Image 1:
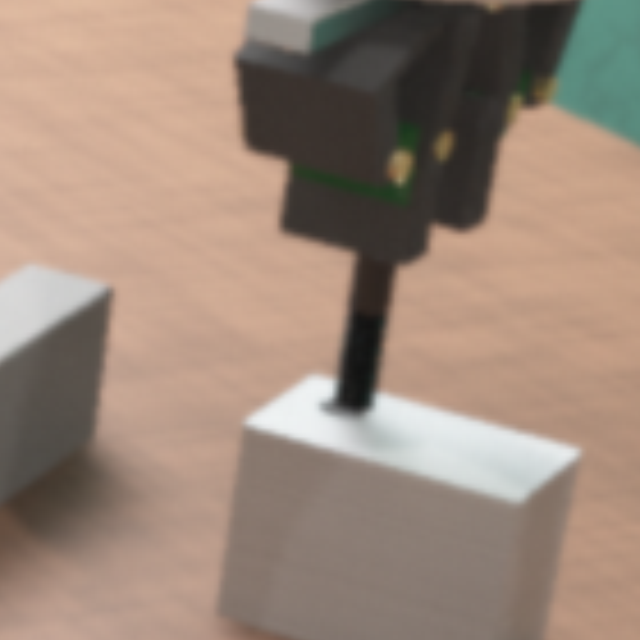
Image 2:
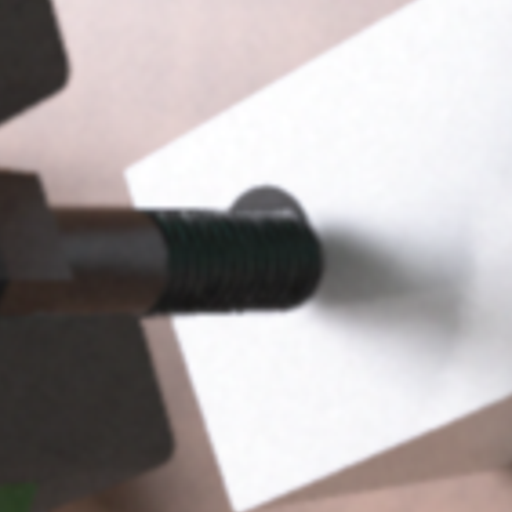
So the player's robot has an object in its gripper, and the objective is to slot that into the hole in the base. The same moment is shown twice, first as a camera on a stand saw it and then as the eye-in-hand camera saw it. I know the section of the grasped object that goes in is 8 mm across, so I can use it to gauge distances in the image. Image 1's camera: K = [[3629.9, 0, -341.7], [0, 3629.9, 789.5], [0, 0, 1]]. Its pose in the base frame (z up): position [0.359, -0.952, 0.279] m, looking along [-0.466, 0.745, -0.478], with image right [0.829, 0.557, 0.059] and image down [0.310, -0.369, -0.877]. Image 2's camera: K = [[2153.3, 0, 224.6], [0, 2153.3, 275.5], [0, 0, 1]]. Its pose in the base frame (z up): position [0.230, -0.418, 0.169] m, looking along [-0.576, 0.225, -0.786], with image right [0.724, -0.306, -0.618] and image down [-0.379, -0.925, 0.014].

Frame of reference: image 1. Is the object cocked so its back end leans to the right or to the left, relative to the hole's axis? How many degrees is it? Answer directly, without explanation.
0°
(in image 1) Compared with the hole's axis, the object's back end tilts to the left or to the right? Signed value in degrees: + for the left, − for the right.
0
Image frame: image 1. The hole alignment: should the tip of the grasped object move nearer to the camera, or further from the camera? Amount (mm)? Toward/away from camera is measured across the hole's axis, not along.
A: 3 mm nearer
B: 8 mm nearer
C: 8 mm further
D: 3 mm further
D
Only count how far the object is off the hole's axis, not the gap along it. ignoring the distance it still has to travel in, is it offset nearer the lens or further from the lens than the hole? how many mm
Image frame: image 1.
nearer the lens, 3 mm
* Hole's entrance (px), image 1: [342, 408]
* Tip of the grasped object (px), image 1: [353, 405]
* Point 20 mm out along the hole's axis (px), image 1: [359, 302]
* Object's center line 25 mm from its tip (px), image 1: [374, 270]
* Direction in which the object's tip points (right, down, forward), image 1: [-0.06, 0.88, 0.47]
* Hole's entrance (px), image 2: [265, 243]
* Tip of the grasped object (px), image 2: [285, 261]
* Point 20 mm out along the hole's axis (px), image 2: [91, 244]
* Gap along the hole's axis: 2 mm
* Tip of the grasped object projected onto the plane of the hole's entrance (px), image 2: [303, 261]
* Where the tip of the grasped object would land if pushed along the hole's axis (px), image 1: [351, 417]
